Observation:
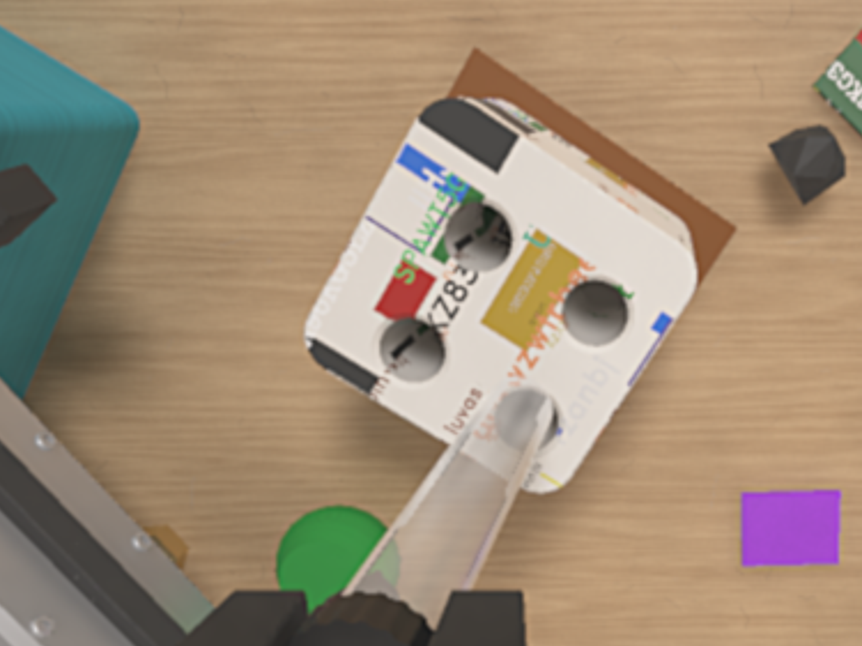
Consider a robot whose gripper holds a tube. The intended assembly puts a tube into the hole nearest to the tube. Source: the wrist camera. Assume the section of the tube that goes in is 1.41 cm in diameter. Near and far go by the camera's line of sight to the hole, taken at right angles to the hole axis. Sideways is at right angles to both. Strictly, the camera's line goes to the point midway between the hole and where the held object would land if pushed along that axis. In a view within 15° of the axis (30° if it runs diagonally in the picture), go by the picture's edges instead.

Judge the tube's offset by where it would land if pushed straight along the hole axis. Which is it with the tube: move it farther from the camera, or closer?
Move it farther from the camera, 8 mm.
